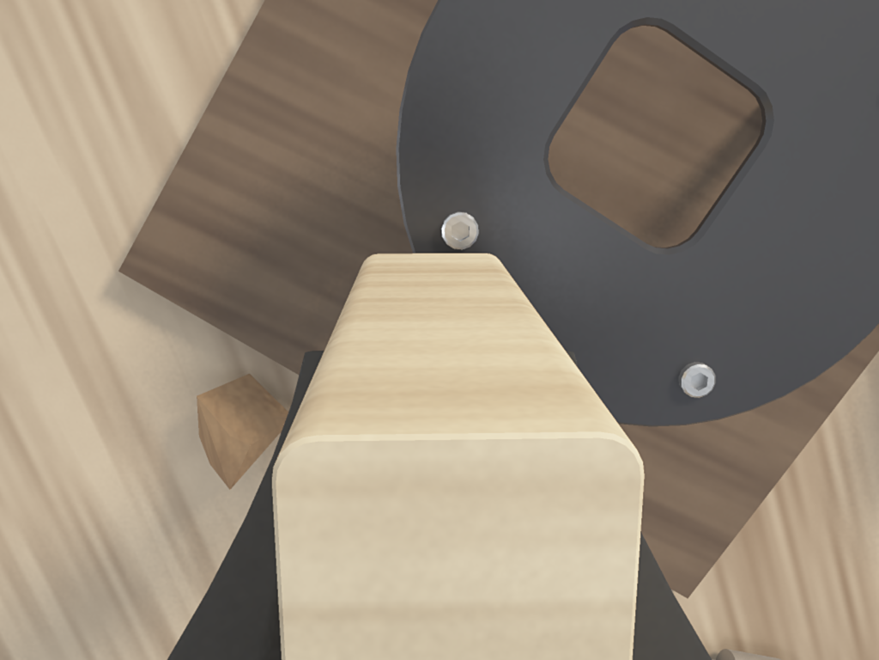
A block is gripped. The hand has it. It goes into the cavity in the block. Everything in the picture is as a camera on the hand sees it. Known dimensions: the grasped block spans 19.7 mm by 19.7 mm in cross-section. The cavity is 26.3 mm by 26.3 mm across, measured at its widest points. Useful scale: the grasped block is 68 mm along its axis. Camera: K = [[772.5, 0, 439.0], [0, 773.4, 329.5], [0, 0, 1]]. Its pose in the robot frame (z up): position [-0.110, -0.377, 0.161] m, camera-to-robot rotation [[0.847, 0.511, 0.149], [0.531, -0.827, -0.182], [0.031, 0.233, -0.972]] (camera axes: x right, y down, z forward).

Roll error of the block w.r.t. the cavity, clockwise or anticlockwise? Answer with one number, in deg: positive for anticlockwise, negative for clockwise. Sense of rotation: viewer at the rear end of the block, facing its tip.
32

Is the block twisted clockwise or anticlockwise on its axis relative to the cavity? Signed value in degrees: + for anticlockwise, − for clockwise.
32

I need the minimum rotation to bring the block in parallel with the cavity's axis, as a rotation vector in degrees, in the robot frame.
[0, 0, 0]

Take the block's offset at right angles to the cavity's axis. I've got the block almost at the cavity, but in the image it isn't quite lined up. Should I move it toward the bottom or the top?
top

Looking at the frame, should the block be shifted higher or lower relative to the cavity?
Higher

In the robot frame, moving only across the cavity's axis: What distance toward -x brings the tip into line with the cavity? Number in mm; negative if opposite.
-14.9

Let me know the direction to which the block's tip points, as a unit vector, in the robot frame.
[0.00, 0.00, -1.00]
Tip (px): (432,322)
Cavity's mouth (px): (658,140)
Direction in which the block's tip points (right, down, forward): [-0.03, -0.23, 0.97]
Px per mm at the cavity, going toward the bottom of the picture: 7.1
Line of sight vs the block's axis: 13°
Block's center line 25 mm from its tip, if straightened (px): (437,374)
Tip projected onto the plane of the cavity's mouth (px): (430,309)
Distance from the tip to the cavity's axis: 41.6 mm
